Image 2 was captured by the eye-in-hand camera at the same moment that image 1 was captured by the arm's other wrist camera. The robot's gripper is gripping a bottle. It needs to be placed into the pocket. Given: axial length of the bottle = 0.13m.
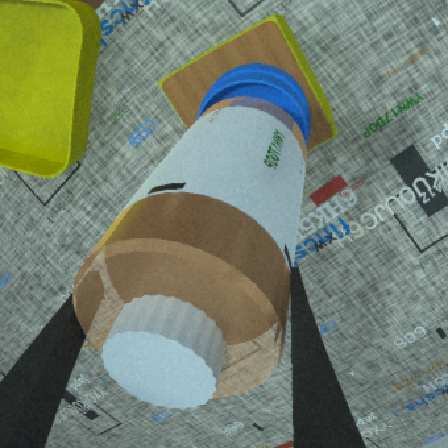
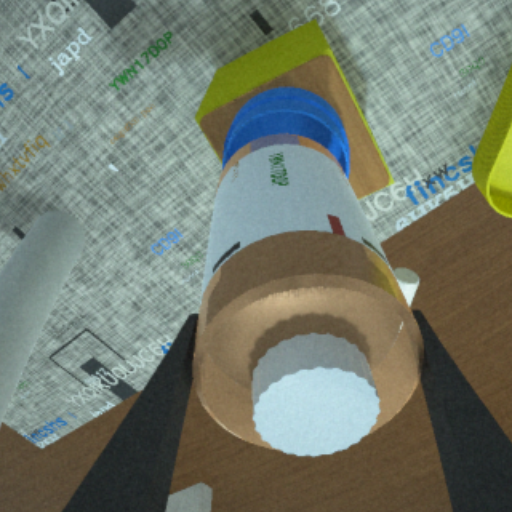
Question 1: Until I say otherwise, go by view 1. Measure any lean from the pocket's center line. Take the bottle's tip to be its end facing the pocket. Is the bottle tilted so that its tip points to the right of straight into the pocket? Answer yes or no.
yes
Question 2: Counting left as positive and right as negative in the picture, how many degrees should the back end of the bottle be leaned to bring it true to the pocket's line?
-4°
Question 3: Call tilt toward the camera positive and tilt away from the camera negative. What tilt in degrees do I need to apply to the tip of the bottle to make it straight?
-3°
